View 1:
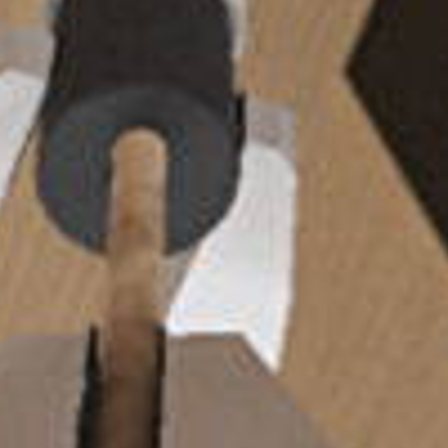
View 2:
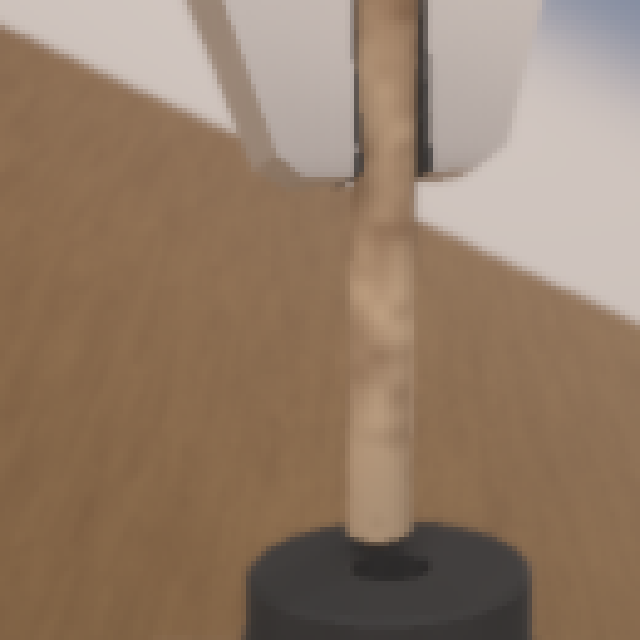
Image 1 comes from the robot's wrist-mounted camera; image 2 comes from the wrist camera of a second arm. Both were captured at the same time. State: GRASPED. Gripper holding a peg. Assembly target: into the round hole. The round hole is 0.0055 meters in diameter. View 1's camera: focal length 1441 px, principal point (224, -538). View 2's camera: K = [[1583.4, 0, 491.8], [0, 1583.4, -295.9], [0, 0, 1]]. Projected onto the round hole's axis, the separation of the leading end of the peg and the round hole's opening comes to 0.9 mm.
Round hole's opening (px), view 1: (137, 176)
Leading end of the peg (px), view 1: (140, 148)
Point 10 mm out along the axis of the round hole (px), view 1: (135, 257)
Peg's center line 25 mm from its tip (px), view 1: (128, 384)
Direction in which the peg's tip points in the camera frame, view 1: [-0.02, -0.26, 0.96]
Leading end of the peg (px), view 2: (378, 533)
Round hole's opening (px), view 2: (390, 565)
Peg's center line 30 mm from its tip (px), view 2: (385, 103)
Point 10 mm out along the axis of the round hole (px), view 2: (393, 411)
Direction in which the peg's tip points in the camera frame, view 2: [-0.01, 0.99, -0.14]
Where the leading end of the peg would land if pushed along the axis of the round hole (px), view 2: (378, 546)
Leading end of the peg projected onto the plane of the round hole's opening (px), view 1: (140, 141)

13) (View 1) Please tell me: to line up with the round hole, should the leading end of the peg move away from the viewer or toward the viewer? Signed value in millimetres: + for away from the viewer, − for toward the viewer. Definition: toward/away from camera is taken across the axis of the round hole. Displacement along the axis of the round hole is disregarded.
4

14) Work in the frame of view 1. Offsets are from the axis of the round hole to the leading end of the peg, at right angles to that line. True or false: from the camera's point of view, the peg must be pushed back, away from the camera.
True
